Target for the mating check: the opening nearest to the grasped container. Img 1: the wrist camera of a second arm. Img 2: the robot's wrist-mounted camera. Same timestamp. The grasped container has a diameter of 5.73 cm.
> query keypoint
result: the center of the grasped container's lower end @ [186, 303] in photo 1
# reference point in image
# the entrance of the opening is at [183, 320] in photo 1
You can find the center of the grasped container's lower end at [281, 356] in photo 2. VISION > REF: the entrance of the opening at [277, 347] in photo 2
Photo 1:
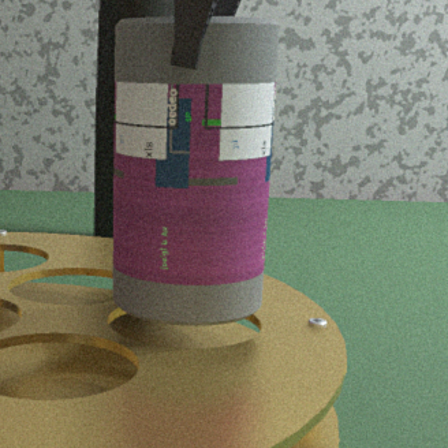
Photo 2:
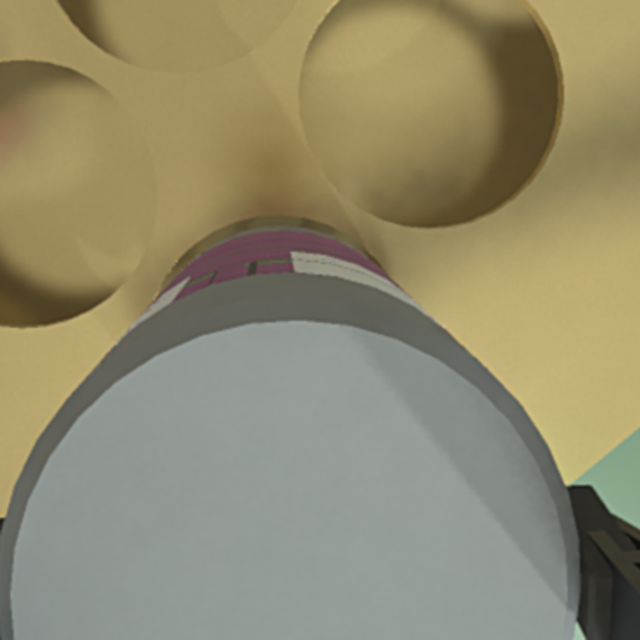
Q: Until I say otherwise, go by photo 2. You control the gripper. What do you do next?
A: It's lined up and straight, so push it straight in.
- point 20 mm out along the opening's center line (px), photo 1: [185, 271]
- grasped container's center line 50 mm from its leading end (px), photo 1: [191, 174]
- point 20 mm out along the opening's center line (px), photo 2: [278, 367]
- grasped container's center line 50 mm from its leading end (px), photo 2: [284, 425]
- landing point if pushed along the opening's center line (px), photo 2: [281, 349]
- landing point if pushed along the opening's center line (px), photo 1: [185, 320]
